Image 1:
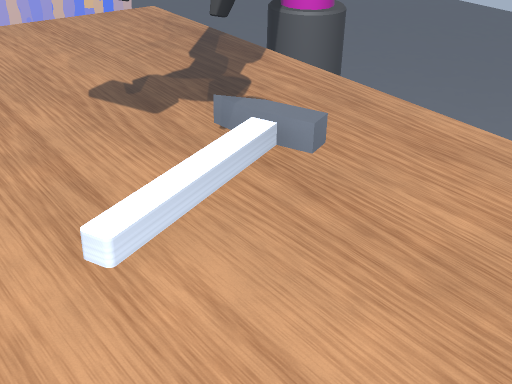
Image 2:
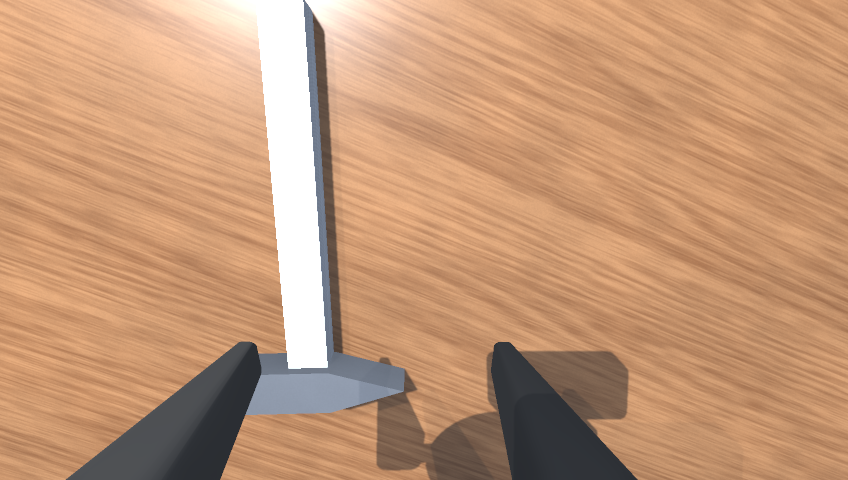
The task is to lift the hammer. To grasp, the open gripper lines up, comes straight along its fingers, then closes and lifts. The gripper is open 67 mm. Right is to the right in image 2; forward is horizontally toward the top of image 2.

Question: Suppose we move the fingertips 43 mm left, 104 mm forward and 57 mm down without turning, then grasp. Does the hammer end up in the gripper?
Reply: No

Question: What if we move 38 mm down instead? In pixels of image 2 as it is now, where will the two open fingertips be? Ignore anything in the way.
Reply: [296, 307] and [473, 308]

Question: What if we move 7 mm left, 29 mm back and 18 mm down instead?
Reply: [265, 409] and [460, 408]

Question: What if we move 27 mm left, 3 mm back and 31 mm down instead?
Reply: [215, 324] and [401, 324]
